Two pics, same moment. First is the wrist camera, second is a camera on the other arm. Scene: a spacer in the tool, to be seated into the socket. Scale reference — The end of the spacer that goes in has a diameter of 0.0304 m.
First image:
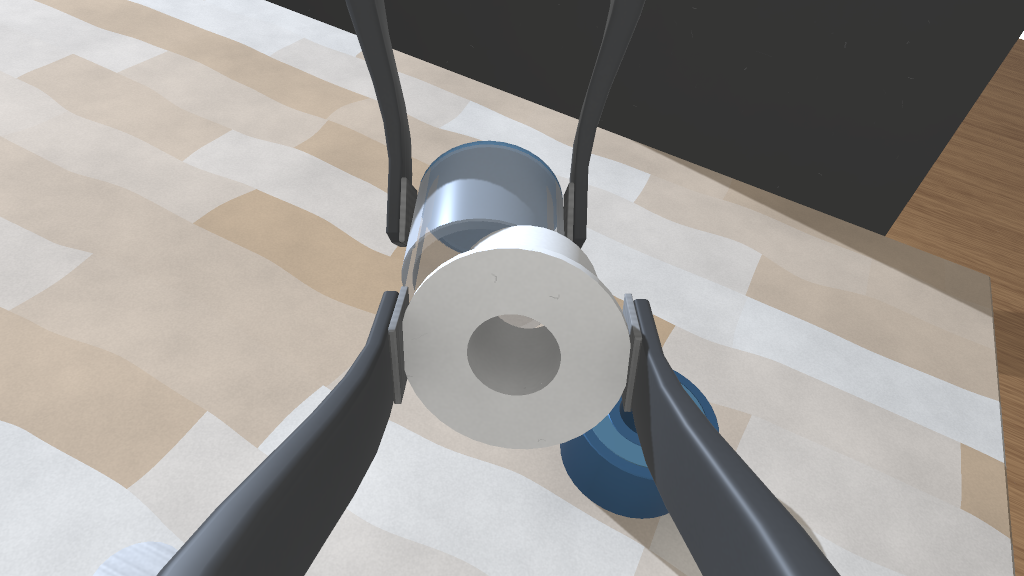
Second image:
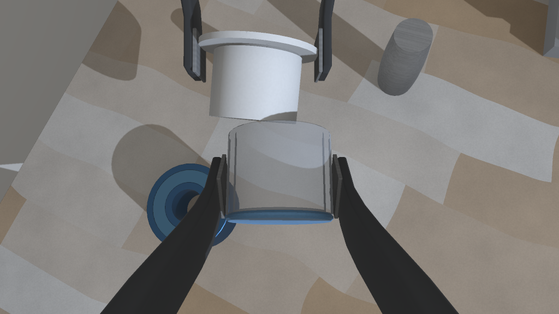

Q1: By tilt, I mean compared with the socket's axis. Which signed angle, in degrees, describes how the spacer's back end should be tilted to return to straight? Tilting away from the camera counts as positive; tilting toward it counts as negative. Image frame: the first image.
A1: +18.2°
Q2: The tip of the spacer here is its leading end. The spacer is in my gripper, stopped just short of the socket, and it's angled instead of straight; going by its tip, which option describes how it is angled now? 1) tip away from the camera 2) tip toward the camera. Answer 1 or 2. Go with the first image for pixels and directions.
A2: 1
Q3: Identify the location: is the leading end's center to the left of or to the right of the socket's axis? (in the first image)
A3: right
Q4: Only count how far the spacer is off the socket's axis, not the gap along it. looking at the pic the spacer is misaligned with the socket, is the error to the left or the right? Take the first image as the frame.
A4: to the right
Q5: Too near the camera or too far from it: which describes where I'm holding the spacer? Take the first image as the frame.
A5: Too near the camera.
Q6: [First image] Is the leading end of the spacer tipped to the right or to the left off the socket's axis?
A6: right
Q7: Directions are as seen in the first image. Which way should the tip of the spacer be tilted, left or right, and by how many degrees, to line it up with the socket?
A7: Left, 5.7 degrees
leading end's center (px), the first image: [526, 293]
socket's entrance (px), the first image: [483, 284]
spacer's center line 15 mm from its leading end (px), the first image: [519, 328]
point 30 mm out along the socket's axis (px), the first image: [474, 396]
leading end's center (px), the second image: [252, 120]
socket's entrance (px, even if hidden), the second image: [279, 136]
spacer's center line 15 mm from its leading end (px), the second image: [256, 76]
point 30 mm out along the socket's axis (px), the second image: [279, 59]
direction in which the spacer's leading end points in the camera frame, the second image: [-0.09, 0.99, 0.08]
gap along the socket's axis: 5.1 mm
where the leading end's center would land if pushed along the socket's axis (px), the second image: [252, 133]
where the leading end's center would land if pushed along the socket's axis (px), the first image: [527, 277]
